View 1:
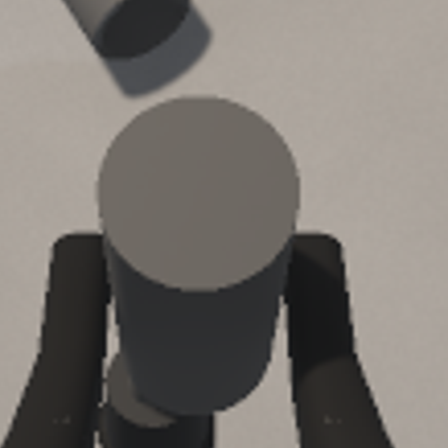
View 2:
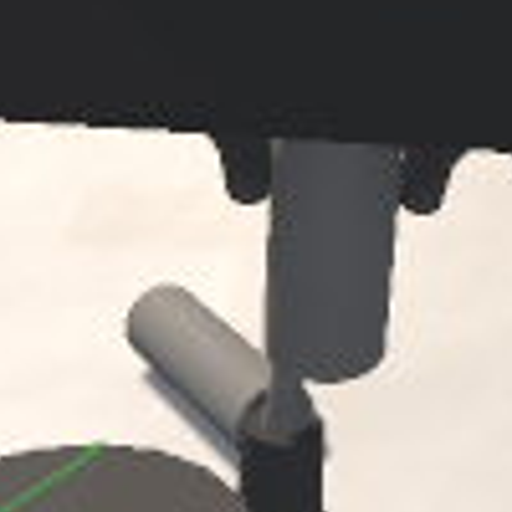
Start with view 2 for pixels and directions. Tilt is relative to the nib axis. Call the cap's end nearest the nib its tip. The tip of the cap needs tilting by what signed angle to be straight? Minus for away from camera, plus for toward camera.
+9°
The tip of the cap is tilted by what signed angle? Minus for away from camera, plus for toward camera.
-9°
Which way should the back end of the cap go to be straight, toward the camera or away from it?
Away from the camera, by 9°.
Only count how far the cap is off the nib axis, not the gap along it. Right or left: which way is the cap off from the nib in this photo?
It's off to the right.
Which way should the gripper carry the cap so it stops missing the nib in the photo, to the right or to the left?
It should carry it to the left.
